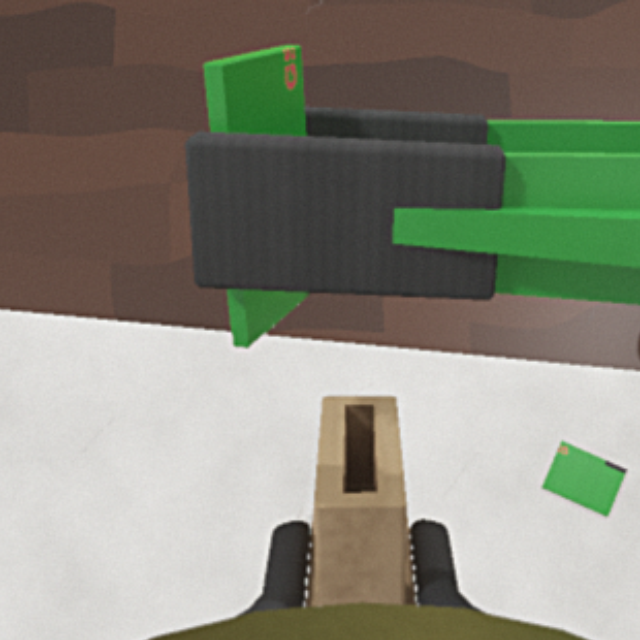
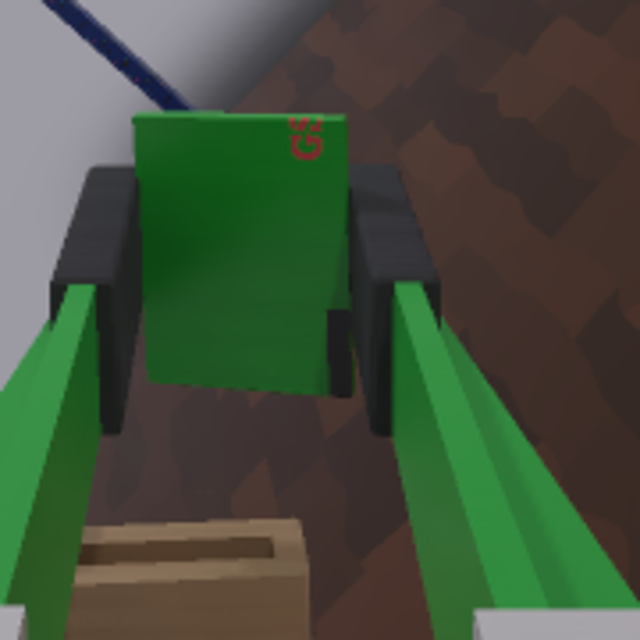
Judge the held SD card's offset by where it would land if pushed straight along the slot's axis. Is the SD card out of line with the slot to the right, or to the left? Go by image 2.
right
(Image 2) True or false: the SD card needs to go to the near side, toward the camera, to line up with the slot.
True
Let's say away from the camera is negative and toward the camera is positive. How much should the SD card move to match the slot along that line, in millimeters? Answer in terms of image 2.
+11.1 mm
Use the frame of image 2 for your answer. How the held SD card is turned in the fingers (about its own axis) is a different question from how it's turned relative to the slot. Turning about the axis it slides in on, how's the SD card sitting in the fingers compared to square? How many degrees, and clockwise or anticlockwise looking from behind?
14 degrees clockwise
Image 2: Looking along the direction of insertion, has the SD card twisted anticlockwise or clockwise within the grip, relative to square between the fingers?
clockwise
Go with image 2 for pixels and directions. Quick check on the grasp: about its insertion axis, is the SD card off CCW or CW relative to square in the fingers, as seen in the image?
CW
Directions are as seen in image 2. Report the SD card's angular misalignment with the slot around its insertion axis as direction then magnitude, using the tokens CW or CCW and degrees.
CW 18
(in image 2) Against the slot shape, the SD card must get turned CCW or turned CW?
CCW
